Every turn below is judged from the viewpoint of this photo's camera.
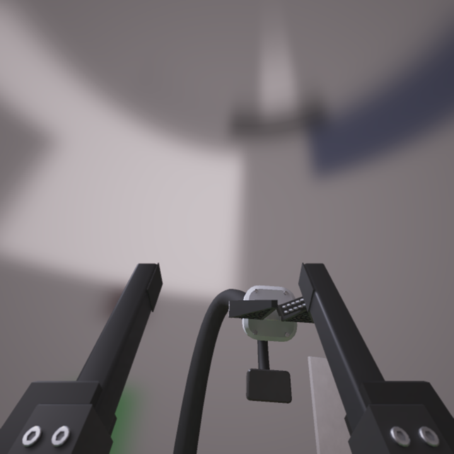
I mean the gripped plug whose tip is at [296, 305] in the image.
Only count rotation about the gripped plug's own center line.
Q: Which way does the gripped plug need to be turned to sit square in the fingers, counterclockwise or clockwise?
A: Clockwise
